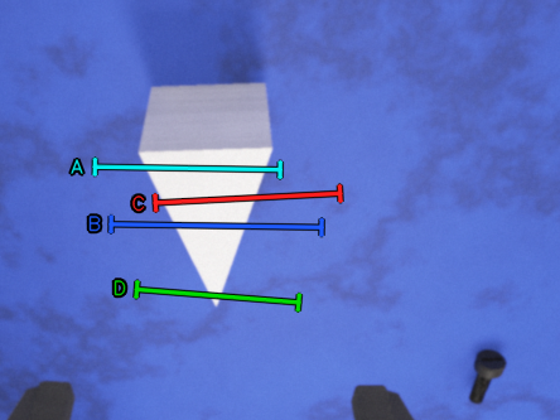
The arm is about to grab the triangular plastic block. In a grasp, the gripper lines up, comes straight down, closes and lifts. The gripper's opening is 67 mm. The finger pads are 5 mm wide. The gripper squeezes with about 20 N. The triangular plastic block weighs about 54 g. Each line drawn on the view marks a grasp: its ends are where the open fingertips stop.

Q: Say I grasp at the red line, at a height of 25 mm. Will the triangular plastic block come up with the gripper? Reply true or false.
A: true
